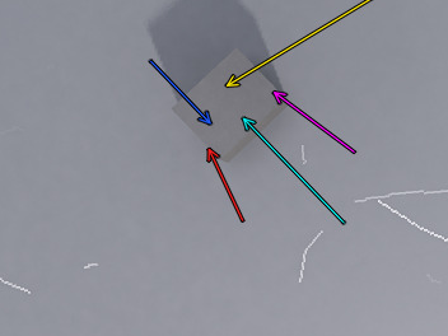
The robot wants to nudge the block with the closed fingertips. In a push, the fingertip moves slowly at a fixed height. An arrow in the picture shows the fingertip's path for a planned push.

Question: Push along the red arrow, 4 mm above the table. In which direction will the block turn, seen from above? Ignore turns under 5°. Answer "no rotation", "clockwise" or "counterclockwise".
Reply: clockwise
